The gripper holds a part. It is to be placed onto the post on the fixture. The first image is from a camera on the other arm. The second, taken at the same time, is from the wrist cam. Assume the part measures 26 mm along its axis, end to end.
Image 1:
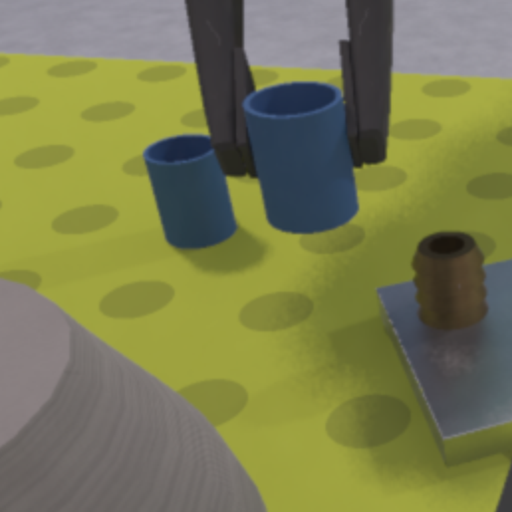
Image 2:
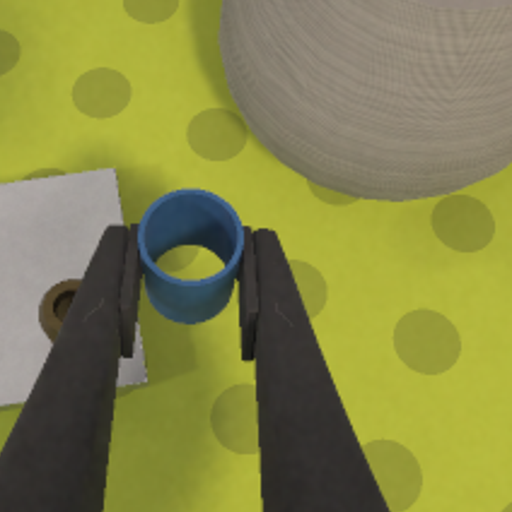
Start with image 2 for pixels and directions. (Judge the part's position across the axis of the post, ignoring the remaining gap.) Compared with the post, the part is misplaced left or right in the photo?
Right
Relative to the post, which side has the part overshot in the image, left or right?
Right
